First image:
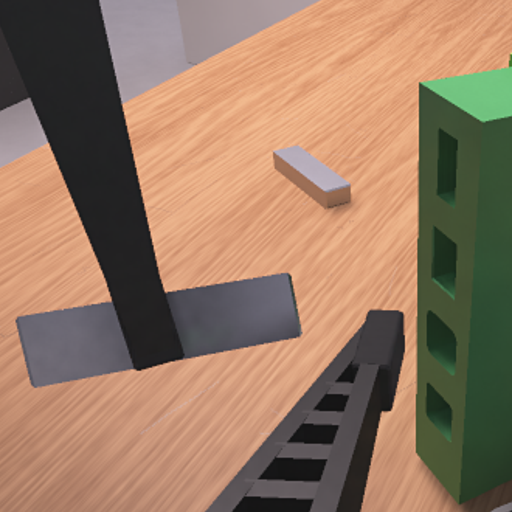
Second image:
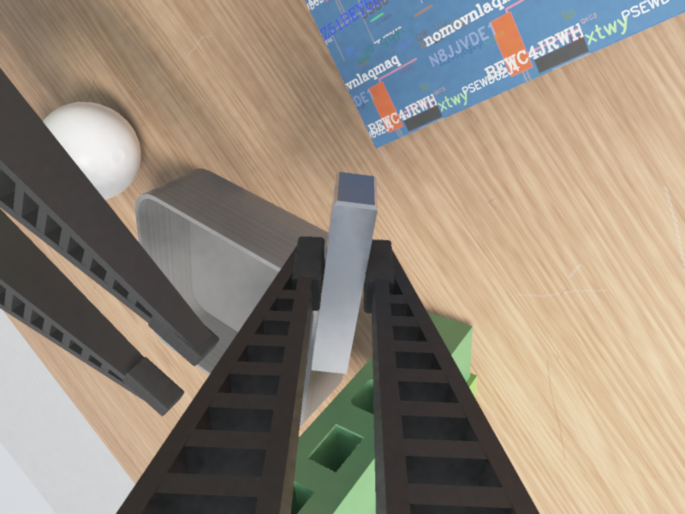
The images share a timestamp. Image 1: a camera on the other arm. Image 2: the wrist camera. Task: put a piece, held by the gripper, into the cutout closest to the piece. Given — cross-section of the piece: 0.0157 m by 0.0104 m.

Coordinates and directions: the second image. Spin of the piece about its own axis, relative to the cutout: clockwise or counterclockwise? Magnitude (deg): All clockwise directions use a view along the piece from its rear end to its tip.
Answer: counterclockwise, 33 degrees

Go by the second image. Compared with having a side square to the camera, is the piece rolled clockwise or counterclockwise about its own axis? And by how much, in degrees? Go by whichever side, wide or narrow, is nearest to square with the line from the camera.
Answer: counterclockwise, 4 degrees

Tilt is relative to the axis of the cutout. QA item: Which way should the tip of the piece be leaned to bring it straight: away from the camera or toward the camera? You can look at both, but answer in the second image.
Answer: The tip should be leaned 7° toward the camera.

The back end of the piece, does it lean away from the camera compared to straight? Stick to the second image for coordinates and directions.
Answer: No
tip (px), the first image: (294,303)
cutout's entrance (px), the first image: (443,262)
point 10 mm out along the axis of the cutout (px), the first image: (411,272)
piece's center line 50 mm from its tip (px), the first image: (71,343)
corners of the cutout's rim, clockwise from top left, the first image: (433,226), (456,245), (453,298), (432,278)
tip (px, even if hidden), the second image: (329,354)
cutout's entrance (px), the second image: (336,447)
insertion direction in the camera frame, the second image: [0.07, 0.86, 0.51]
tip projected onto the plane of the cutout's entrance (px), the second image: (339,449)
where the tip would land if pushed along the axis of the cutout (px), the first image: (440,259)
